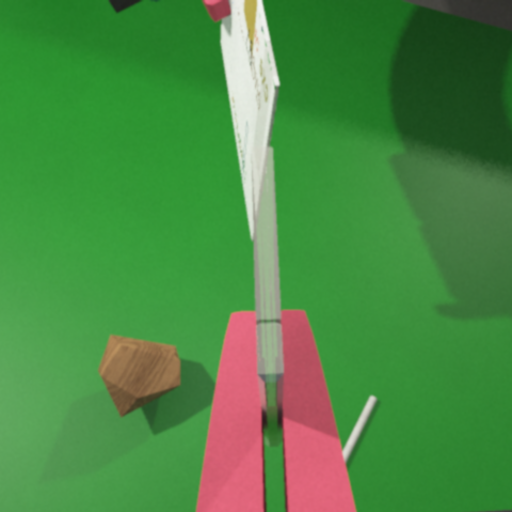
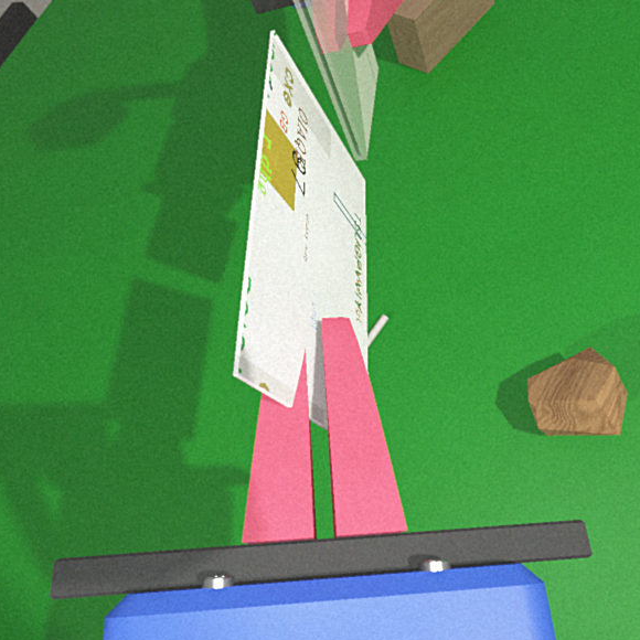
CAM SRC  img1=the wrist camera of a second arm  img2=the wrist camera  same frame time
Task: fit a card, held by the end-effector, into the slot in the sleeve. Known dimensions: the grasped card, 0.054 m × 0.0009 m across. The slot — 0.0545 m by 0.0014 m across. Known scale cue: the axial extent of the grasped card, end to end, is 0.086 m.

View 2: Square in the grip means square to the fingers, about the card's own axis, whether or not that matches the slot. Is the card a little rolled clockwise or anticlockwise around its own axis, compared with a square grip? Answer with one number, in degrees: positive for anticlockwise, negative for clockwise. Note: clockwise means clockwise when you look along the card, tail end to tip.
+26
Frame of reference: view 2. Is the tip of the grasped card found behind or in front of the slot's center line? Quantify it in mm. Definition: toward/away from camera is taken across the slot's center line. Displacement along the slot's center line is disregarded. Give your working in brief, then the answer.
View 2: tip at [325, 116], slot at [334, 88]
View 1: tip at [263, 178], slot at [265, 232]
Let g be the gap along the axis, d the offset away from view 2's camera, and s the offset to the right in view 2
s ≈ -1.2 mm
In view 2 it looks 7.4 mm out along the axis: 0.64 g + 0.77 d = 7.4
In view 1 it looks 13.1 mm out along the axis: 0.83 g - 0.49 d - 0.25 s = 13.1
Solving: g = 14.2 mm, d = -2.2 mm
Final answer: in front, 2.2 mm
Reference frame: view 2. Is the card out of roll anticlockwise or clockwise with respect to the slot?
anticlockwise
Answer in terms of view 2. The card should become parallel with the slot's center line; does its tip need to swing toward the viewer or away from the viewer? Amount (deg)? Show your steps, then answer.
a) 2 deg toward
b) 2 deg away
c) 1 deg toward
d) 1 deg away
If it were straight, the card would be seen about 43° from end-on
It's seen about 41° from end-on
Its tail end leans 43 - 41 = 2° toward the viewer, so its tip points away from the viewer
Final answer: a
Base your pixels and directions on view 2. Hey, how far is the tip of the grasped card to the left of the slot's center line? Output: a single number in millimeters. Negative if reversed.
+1.2
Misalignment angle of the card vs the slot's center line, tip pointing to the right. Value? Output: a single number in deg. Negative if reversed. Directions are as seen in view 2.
-6
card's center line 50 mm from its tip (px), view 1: [238, 40]
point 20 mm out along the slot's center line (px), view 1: [262, 166]
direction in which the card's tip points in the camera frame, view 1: [0.17, 0.90, -0.40]
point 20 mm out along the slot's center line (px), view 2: [325, 139]
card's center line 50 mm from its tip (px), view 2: [319, 270]
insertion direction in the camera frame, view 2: [0.12, -0.90, 0.43]
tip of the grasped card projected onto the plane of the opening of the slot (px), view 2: [331, 81]
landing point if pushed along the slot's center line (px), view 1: [265, 226]
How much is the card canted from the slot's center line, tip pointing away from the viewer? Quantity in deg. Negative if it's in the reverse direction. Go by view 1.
-1
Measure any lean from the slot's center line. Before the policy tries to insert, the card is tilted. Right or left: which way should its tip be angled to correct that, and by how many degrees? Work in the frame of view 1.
Left, 6 degrees
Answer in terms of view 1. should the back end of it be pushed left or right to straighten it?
right
